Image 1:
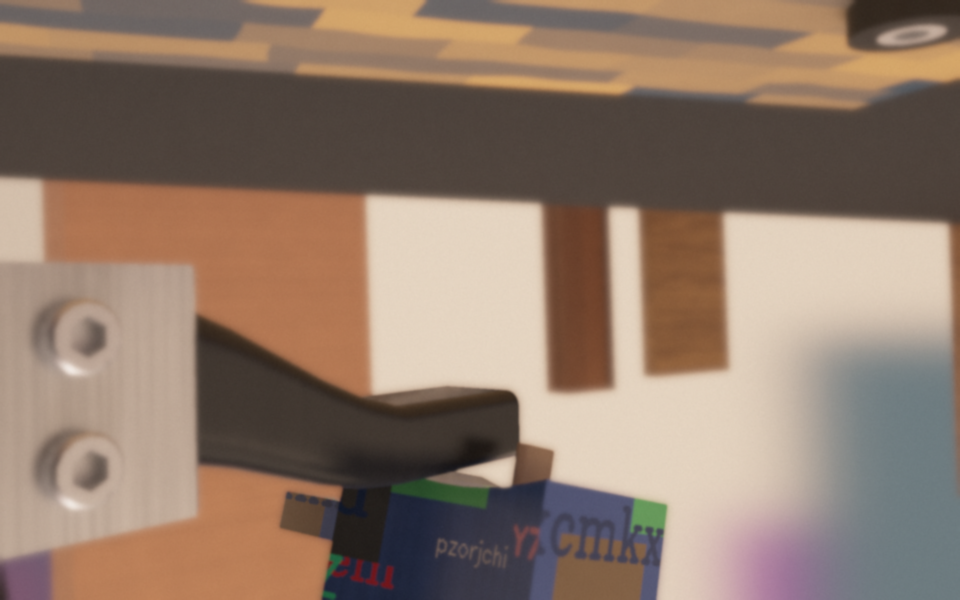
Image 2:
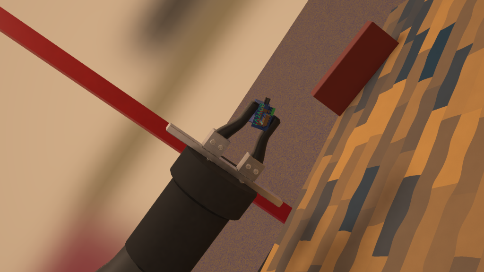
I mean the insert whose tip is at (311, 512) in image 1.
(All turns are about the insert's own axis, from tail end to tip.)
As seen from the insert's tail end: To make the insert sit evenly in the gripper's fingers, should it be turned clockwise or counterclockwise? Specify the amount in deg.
Counterclockwise, 16 deg
